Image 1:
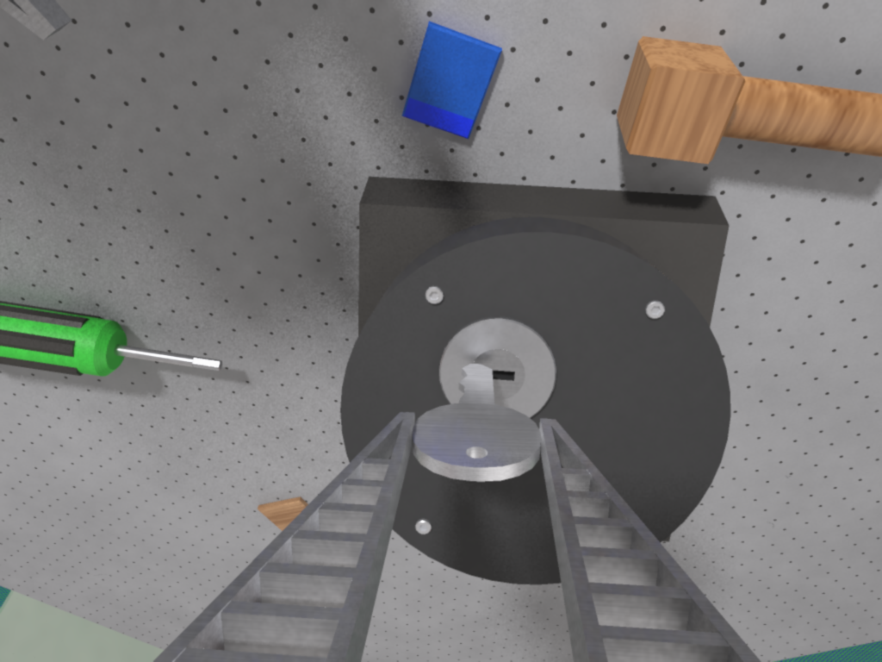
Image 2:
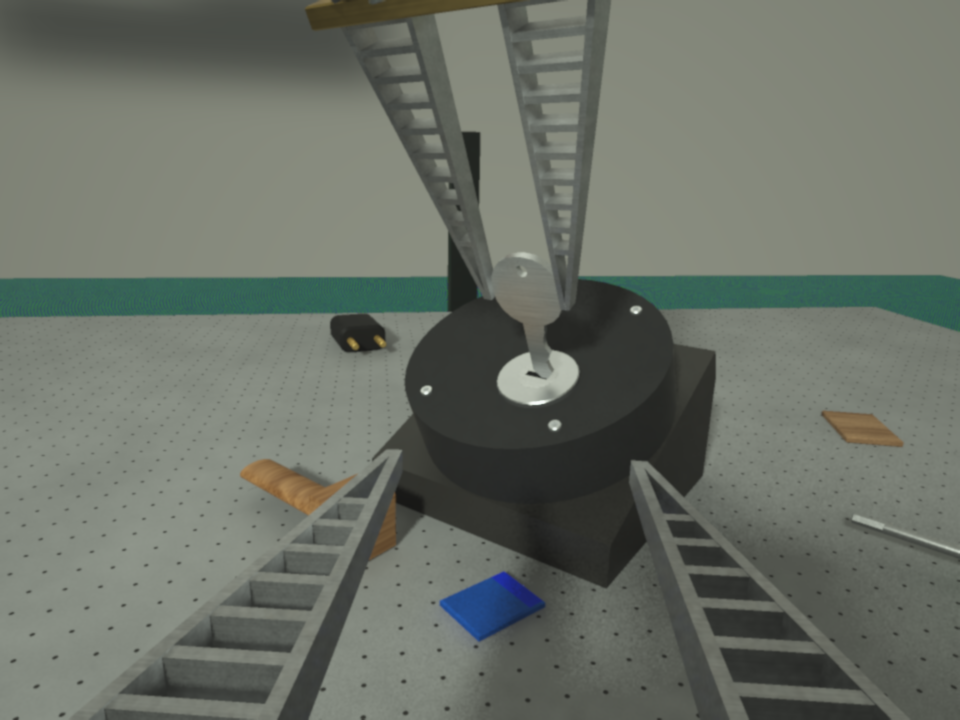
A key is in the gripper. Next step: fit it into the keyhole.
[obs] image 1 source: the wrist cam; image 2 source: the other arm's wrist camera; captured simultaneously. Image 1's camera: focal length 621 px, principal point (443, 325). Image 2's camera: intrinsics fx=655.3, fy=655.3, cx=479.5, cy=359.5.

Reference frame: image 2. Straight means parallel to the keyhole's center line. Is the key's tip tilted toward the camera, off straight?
Yes.
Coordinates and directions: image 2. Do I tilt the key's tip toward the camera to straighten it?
No.
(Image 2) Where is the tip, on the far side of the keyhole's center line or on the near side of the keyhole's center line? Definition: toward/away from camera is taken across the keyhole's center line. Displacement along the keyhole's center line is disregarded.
Near side
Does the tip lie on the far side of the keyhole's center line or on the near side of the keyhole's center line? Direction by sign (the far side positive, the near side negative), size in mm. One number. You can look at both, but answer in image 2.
-5.8
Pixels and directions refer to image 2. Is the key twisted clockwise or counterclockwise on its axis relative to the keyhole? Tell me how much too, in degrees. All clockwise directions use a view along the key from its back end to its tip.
1.8° counterclockwise
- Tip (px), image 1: (475, 367)
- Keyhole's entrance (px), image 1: (497, 374)
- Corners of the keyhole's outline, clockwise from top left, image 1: (480, 369), (515, 371), (514, 380), (479, 378)
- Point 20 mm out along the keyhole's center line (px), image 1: (498, 408)
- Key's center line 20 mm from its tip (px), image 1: (475, 403)
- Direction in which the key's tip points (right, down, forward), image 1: [0.04, -0.34, 0.94]
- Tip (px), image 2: (546, 376)
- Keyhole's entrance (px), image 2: (537, 375)
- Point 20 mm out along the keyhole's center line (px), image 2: (527, 330)
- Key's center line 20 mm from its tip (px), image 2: (536, 329)
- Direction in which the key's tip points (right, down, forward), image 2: [0.22, 0.80, 0.55]
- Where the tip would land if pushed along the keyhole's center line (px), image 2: (547, 383)
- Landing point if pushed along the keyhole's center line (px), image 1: (475, 362)
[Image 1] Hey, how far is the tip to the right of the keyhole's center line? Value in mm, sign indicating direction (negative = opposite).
-5.6
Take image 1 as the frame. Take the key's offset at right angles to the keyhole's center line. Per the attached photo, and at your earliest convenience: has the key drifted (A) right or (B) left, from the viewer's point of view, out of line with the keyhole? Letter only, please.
B
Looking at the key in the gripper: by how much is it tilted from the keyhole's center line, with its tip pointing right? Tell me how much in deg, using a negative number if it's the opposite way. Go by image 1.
-1.4
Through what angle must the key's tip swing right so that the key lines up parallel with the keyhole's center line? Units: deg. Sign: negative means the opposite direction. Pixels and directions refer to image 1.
1.4
